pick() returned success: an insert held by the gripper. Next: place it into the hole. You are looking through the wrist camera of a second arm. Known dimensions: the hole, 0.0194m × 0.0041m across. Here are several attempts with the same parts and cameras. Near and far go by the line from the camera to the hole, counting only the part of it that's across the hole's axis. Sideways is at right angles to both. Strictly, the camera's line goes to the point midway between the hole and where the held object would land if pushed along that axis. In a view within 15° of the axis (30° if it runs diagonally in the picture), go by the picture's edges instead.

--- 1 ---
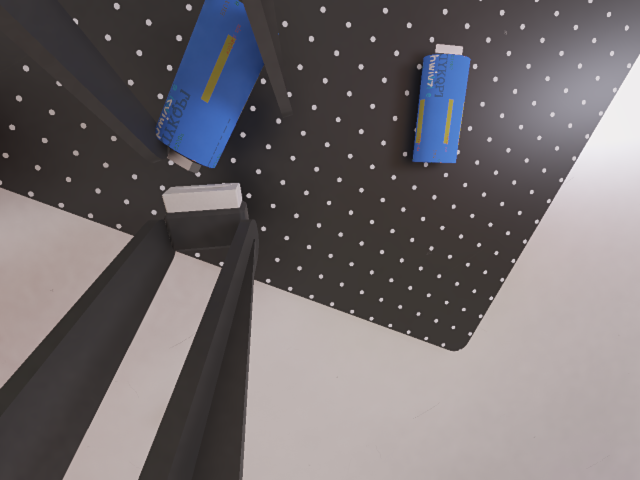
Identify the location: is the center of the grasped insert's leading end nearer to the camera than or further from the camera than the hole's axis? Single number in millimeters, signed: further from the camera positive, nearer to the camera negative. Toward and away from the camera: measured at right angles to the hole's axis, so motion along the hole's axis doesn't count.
10.9
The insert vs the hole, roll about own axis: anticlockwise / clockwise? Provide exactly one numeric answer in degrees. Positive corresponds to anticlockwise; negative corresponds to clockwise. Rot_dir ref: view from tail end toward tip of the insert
-11
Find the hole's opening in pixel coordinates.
(202, 188)
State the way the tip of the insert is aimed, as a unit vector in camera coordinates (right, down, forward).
[-0.52, 0.80, 0.30]
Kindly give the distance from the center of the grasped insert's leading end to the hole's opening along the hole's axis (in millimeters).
7.9

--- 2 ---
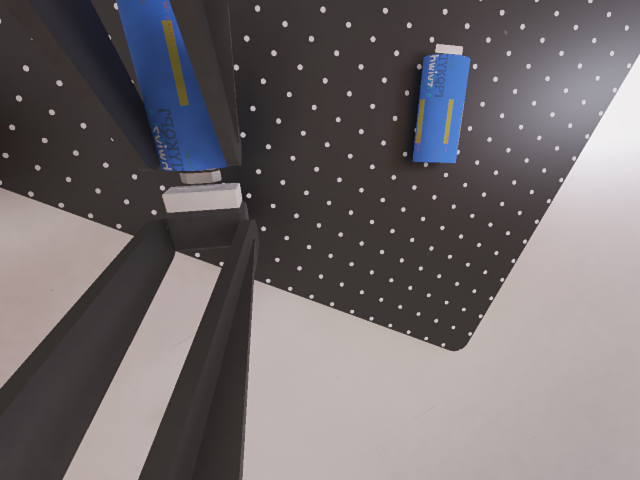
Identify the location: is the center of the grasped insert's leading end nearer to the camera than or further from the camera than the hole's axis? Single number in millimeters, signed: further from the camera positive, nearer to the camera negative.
0.0
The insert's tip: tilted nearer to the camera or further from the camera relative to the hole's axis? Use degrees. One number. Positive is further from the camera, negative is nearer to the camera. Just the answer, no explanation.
0
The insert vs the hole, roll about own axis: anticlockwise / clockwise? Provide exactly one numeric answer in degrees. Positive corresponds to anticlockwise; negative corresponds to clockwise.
0
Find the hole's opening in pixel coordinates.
(202, 188)
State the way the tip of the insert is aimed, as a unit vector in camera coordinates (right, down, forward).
[0.03, 0.89, 0.45]
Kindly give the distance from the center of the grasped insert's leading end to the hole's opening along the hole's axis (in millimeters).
2.2

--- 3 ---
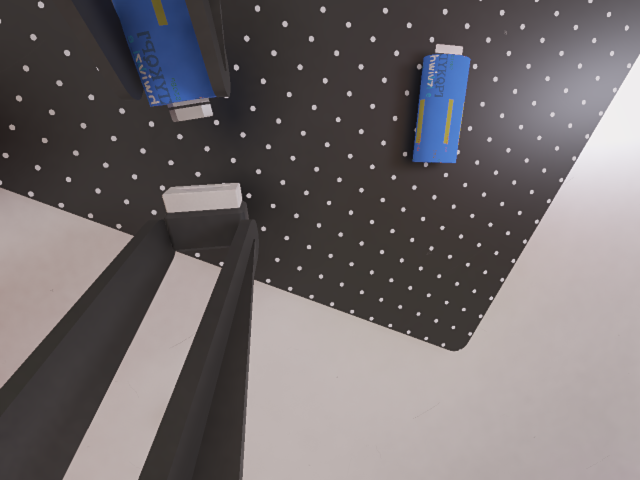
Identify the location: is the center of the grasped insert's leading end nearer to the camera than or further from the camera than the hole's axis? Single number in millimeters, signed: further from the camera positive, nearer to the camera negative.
5.9
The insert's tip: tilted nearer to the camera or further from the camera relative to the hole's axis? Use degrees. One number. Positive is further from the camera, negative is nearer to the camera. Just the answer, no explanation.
-3
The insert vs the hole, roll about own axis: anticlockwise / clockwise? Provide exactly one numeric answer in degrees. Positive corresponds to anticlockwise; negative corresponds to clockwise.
0
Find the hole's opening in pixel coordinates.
(202, 188)
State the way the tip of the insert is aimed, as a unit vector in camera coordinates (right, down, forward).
[0.14, 0.89, 0.44]
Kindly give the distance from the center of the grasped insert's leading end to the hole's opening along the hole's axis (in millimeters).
24.3

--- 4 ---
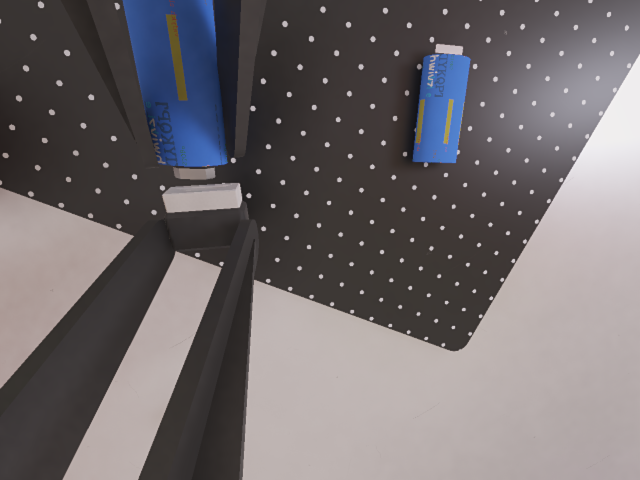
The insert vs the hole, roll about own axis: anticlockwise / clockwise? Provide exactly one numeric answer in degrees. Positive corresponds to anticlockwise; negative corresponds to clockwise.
0
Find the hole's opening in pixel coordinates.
(202, 188)
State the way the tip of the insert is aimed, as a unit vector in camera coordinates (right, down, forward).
[-0.05, 0.89, 0.44]
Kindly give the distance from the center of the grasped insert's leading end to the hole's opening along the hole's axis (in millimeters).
3.9

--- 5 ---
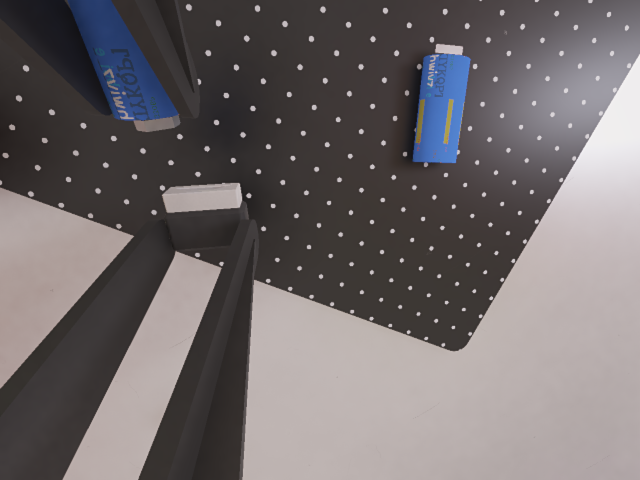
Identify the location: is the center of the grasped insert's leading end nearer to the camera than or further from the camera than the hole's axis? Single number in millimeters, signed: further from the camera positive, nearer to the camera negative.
8.1
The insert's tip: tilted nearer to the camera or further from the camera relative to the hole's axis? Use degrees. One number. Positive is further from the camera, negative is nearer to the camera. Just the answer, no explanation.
18
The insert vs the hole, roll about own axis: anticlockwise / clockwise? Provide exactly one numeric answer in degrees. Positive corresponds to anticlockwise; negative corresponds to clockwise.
27
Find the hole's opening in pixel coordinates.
(202, 188)
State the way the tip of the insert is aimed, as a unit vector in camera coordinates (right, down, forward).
[-0.08, 0.72, 0.69]
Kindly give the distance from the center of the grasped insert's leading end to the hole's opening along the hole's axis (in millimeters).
21.6

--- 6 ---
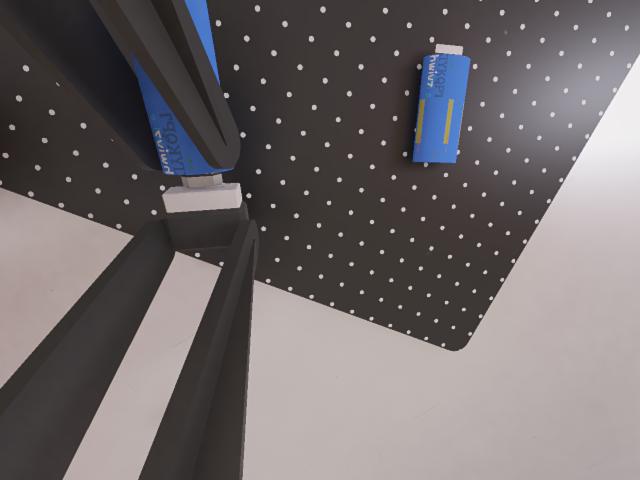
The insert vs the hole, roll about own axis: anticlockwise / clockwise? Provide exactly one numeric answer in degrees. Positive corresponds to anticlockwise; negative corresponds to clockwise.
0
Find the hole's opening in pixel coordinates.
(202, 188)
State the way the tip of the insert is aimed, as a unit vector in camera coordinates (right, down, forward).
[0.03, 0.89, 0.45]
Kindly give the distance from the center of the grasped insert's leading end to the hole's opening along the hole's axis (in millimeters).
0.8

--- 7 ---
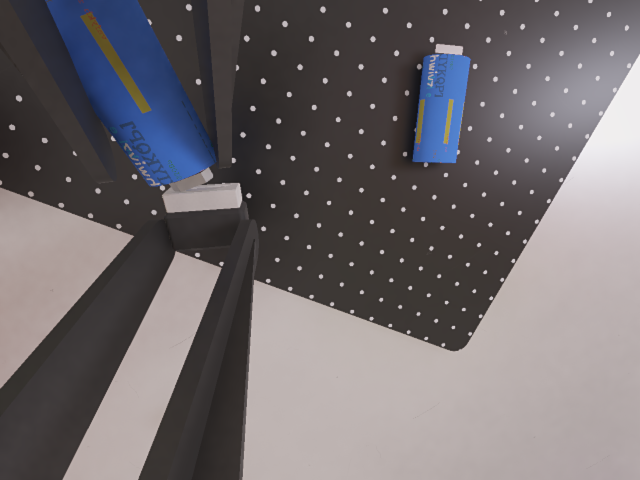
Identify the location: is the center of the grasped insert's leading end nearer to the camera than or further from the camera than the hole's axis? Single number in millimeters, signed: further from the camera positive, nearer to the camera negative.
-8.6
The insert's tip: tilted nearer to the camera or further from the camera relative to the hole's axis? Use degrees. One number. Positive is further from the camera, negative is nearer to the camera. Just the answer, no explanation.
8
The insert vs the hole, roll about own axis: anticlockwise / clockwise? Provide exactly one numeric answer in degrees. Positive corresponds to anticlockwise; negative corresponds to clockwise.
6
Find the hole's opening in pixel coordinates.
(202, 188)
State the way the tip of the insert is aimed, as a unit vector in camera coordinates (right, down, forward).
[0.25, 0.72, 0.64]
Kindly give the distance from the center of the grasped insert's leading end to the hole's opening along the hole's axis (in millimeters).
3.5

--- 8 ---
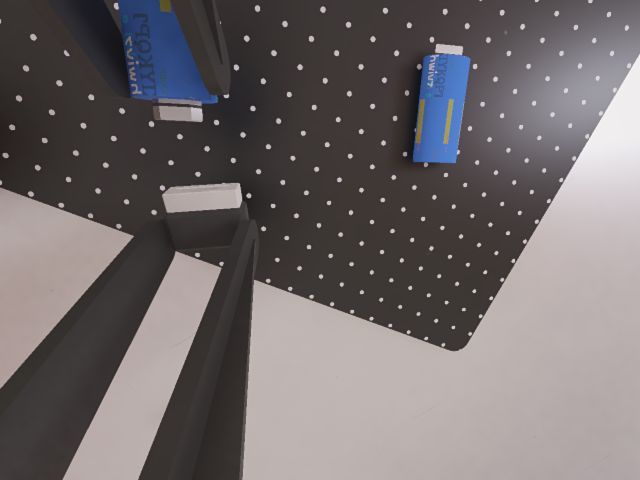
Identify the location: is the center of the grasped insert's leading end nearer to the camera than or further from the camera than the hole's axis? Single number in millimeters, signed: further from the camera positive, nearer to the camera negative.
-8.7
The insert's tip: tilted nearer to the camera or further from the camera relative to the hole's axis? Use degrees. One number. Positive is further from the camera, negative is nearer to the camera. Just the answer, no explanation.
-7
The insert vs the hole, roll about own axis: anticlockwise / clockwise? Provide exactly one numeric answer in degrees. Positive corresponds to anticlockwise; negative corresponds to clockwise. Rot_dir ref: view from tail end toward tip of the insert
0
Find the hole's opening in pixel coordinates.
(202, 188)
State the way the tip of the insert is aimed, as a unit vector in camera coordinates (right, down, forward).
[-0.04, 0.95, 0.30]
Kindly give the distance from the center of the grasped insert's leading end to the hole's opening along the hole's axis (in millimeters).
24.9
